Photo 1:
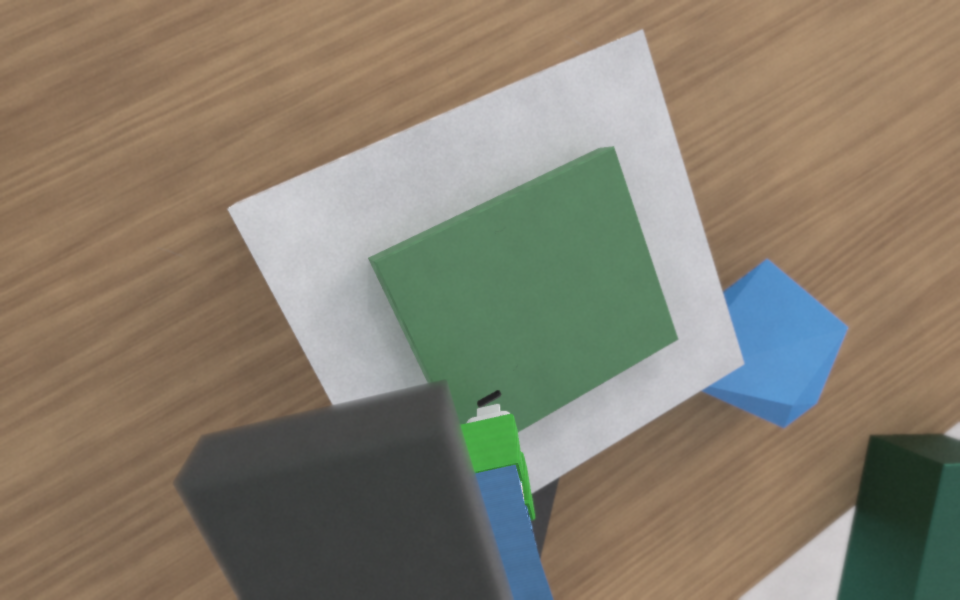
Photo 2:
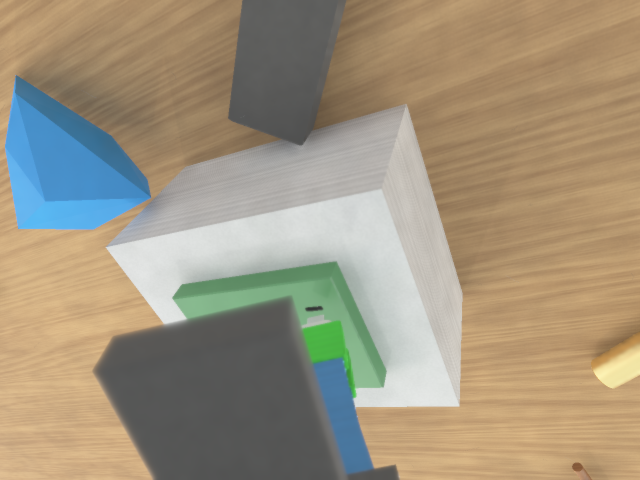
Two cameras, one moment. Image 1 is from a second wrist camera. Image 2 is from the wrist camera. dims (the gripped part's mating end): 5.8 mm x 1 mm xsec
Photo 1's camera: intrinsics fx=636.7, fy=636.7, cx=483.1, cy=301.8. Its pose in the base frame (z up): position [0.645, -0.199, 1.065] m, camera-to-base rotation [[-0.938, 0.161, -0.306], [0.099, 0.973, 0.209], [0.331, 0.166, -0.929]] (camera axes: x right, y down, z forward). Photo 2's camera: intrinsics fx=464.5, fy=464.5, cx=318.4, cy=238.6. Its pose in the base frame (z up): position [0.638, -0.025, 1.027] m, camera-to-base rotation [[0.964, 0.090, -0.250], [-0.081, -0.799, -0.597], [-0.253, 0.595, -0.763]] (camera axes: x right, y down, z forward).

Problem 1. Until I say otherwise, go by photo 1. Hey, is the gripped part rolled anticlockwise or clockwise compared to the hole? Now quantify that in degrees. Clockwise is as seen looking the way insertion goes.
Clockwise, 7°

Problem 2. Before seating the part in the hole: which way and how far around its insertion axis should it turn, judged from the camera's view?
counterclockwise 7°

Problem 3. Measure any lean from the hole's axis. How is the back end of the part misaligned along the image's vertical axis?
Tilted down

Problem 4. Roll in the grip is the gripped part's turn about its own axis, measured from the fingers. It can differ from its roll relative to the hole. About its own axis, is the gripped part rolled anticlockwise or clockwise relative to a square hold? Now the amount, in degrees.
0°

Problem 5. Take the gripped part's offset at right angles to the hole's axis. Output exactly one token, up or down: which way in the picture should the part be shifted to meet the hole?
up

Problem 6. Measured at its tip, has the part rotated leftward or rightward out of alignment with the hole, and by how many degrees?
Rightward, 16°
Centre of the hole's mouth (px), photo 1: (489, 398)
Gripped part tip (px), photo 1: (488, 407)
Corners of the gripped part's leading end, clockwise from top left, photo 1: (476, 408), (499, 403), (499, 406), (477, 411)
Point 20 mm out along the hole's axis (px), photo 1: (519, 425)
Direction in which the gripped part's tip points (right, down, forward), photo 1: [-0.04, -0.41, 0.91]
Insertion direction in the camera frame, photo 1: [-0.33, -0.17, 0.93]
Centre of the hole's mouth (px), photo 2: (314, 308)
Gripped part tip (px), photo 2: (315, 317)
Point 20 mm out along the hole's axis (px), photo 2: (297, 353)
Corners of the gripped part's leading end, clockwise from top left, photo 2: (307, 318), (323, 314), (324, 316), (308, 320)
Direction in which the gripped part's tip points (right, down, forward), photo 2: [-0.04, -0.41, 0.91]
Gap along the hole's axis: 4 mm
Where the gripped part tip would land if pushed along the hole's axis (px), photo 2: (319, 308)
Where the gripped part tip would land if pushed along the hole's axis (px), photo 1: (482, 402)

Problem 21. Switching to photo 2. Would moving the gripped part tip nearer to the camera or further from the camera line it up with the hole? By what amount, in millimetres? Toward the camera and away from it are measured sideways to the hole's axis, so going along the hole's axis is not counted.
Further, 1 mm

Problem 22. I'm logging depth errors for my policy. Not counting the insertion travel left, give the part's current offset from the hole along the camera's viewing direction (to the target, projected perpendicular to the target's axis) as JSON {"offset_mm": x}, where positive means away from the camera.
{"offset_mm": -1}
